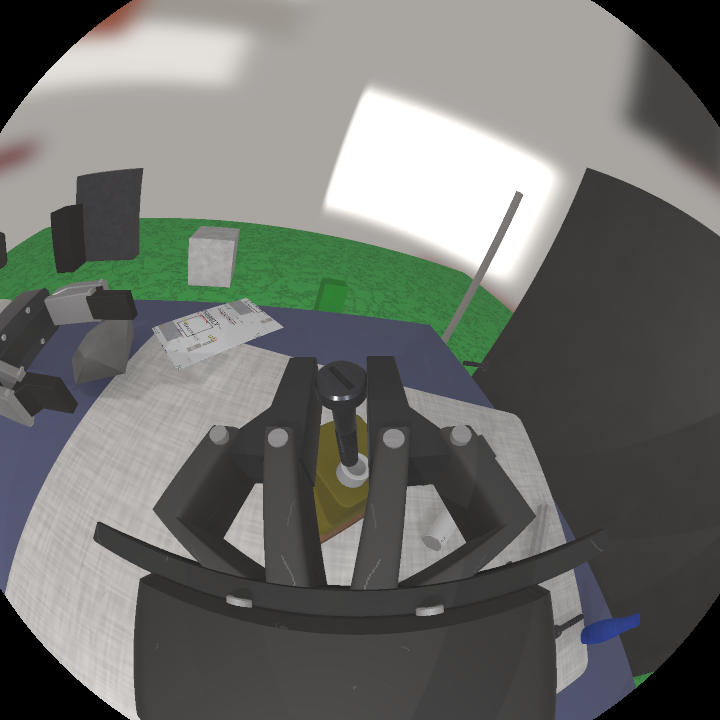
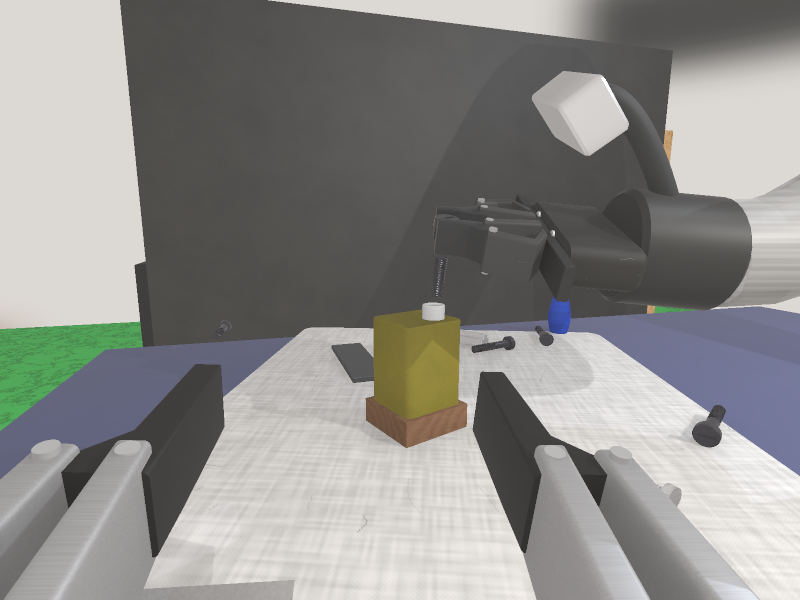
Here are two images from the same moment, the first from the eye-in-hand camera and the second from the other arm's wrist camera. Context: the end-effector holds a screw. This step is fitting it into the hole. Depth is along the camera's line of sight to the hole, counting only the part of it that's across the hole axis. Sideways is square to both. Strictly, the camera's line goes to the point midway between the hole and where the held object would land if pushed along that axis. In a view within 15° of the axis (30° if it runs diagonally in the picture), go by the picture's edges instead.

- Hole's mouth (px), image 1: [356, 465]
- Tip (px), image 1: [349, 459]
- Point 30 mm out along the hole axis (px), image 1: [380, 428]
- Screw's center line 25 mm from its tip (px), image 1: [346, 429]
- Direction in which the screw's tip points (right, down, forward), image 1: [0.01, 0.72, 0.69]
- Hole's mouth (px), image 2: [433, 304]
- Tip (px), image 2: [436, 295]
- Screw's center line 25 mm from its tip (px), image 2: [441, 260]
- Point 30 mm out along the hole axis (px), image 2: [434, 259]
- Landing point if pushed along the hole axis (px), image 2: [436, 306]
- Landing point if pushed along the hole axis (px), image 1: [344, 466]

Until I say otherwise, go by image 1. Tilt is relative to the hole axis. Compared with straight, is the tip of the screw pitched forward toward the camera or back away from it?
The tip is pitched back away from the camera.

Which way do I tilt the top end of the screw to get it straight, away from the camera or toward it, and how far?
Away from the camera, 14 degrees

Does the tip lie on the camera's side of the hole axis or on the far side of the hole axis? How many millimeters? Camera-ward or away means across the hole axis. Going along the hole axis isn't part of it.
Camera's side, 4.0 mm

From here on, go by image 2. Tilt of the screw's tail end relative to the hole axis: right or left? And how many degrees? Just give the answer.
Right, 6 deg
